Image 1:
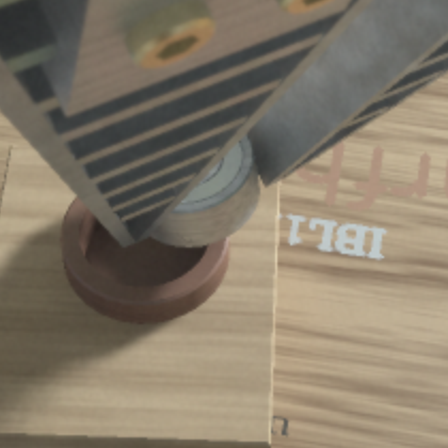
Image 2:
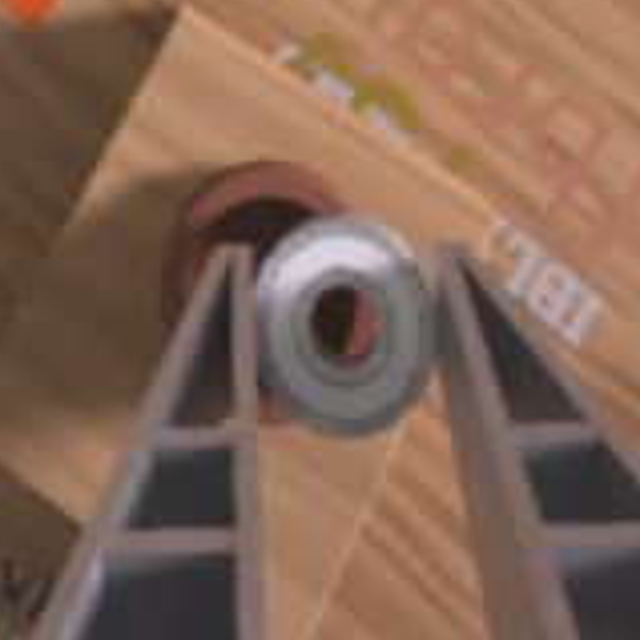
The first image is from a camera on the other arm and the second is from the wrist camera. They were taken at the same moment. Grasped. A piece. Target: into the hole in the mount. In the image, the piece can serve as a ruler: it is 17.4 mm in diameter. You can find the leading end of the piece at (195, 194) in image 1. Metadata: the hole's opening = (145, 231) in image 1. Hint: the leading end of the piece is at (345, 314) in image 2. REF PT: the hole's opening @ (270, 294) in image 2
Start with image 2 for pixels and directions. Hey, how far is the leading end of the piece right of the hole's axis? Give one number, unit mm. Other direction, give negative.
7.3
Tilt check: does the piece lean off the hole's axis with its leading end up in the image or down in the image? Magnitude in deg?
Down, 6°
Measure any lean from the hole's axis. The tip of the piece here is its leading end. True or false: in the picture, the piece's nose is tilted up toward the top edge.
False
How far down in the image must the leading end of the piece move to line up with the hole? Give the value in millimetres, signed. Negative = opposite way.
-0.6
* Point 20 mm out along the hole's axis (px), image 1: (137, 139)
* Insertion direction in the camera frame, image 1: [-0.06, 0.58, 0.81]
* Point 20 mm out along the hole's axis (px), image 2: (273, 353)
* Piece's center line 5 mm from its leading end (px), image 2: (343, 322)
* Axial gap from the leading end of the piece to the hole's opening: 4.7 mm
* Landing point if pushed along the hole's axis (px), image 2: (342, 302)
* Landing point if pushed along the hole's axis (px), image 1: (195, 214)
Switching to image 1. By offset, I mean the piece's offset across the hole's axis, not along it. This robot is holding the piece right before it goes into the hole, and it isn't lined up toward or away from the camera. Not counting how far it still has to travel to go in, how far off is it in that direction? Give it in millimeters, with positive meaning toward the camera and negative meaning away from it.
-2.3 mm
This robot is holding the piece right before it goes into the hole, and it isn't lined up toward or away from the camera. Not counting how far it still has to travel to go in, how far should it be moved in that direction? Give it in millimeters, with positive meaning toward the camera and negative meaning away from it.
+2.3 mm
